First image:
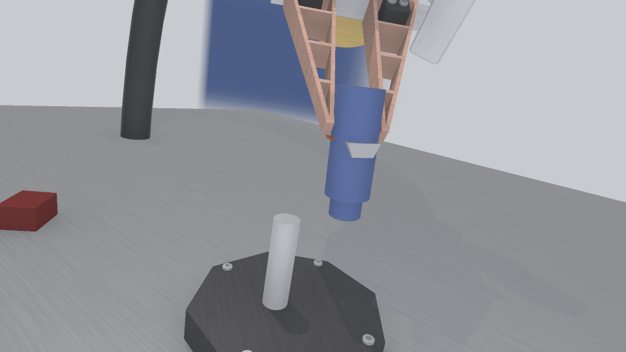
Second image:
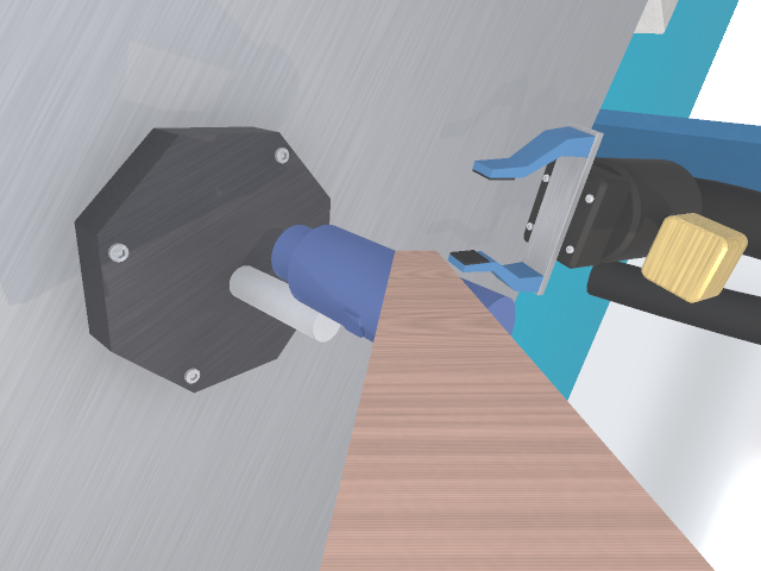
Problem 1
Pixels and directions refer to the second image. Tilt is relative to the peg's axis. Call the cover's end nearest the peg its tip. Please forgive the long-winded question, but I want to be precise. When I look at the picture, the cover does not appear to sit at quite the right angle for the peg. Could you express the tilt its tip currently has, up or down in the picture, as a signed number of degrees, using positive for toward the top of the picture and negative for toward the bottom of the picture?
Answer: +3°
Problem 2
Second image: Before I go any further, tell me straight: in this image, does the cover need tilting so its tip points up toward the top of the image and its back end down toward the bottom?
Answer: No
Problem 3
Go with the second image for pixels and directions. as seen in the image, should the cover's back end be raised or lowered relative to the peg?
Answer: it should be raised.
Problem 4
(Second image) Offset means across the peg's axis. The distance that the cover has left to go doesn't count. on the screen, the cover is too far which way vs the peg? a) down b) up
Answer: b
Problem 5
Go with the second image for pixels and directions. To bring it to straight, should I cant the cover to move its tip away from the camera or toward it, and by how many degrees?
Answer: Tip away from the camera, 2°
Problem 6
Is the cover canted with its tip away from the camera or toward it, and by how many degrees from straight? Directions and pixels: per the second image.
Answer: Tip toward the camera, 2°
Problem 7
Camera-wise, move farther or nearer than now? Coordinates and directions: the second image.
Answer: Farther
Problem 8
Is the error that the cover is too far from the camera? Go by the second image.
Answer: No
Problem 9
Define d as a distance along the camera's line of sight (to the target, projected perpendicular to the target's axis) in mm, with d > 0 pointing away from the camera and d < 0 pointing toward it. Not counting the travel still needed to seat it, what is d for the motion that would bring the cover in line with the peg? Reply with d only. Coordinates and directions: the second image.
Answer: 30.6
